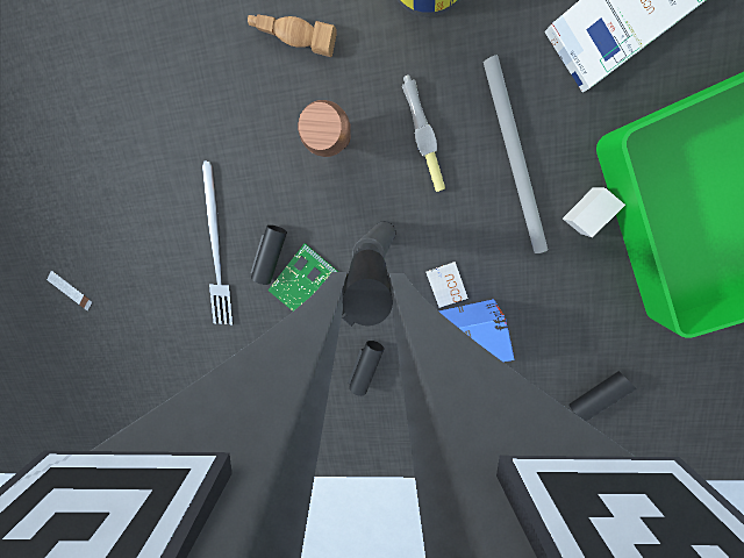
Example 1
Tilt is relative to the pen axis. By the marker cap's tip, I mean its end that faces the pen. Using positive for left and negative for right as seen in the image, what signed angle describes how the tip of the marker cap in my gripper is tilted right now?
8°

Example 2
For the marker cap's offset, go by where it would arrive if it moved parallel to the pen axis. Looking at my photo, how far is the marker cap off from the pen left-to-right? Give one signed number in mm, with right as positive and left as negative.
+4.6 mm
